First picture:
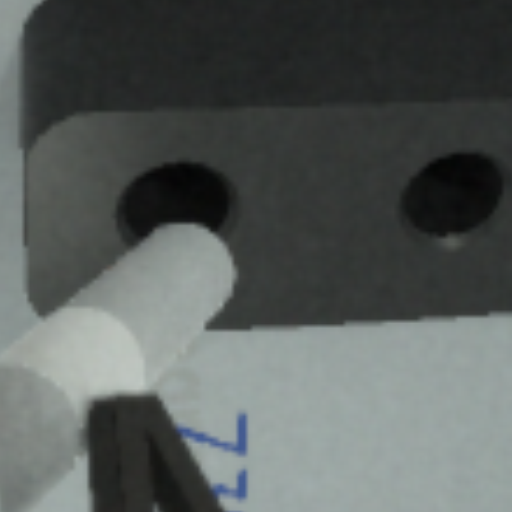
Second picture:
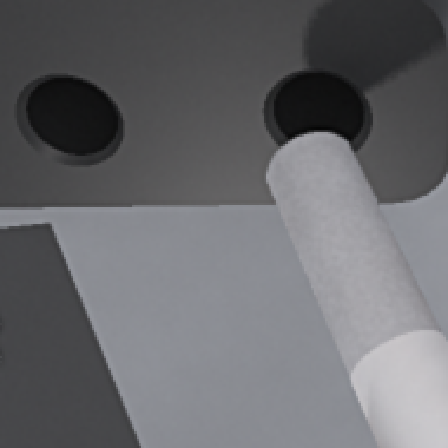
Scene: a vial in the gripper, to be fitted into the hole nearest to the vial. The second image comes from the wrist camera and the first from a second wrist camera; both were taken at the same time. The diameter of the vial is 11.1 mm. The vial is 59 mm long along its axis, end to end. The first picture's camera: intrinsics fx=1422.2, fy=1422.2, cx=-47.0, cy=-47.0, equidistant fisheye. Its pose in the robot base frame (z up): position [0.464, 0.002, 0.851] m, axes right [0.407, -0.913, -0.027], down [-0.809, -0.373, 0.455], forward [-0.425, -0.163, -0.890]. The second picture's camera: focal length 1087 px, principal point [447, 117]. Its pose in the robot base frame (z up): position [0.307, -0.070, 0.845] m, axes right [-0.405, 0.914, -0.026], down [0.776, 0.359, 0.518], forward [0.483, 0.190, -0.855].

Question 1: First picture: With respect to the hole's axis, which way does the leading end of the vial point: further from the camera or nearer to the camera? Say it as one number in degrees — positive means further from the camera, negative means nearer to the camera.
26

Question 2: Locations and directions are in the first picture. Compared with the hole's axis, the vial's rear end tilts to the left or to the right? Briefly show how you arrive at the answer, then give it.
Leading end at [188, 268]
30 mm back along its center line: [84, 366]
If it were straight, that would be at [221, 474]
The difference has a component of 116.4 px to the left
At about 11.06 px/mm, that's 116.4 / 11.06 = 10.5 mm
Its rear end leans asin(10.5 / 30) = 20° that way, so its leading end points to the right
So: left
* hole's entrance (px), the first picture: [178, 212]
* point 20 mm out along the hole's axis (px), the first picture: [197, 330]
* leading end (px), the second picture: [307, 159]
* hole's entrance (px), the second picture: [317, 117]
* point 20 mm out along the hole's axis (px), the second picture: [295, 206]
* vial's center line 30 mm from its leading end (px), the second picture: [400, 363]
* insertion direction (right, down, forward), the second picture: [0.03, -0.52, 0.85]
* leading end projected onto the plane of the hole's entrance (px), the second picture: [317, 117]
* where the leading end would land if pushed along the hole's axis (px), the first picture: [178, 212]
